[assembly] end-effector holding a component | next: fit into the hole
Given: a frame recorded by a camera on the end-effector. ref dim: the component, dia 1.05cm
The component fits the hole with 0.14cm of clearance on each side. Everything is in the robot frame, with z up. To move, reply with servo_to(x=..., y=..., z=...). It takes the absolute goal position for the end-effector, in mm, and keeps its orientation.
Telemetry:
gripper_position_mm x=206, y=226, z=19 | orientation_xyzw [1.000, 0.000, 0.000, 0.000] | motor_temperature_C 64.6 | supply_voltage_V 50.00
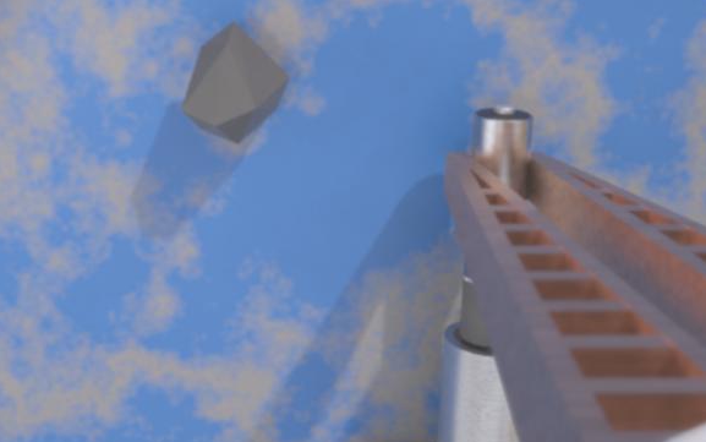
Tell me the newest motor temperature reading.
64.6 C
